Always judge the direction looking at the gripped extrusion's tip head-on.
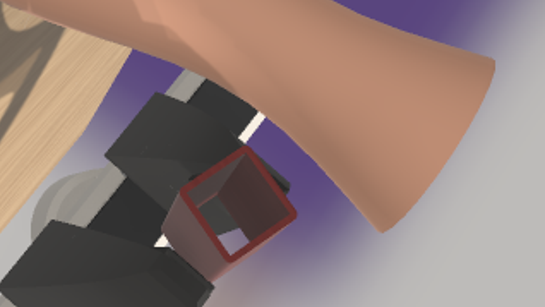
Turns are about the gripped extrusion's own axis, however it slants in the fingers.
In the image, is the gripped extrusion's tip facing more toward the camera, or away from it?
toward
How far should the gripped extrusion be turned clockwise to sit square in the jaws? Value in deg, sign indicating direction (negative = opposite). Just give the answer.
-17.2
